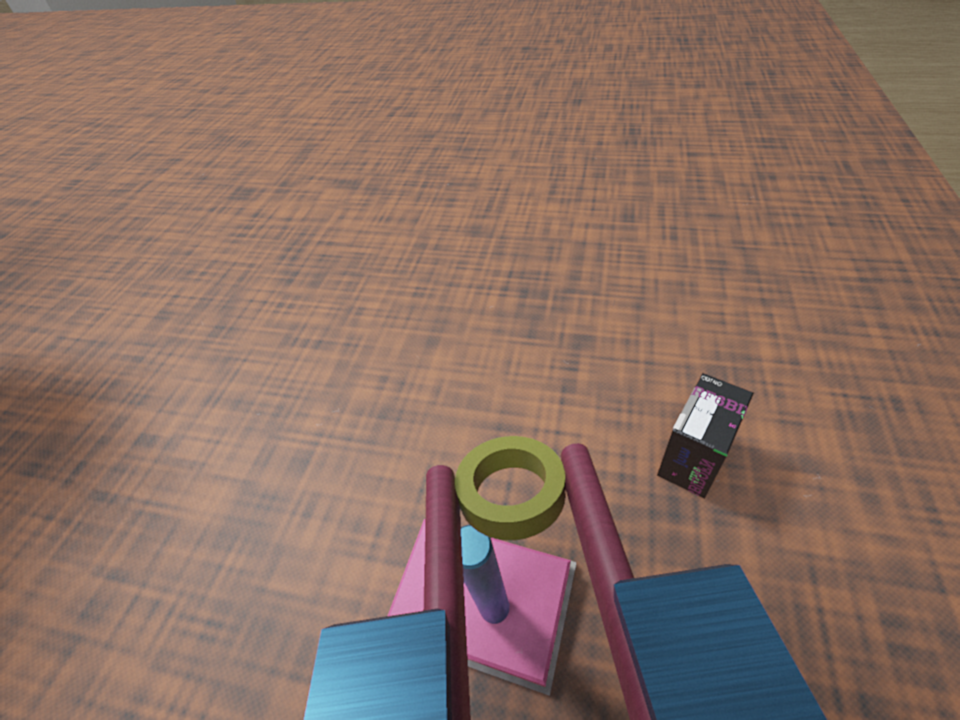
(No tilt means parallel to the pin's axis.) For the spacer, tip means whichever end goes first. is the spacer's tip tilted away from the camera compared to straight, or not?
no
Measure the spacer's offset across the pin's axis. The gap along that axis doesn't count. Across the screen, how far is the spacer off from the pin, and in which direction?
10 mm to the right
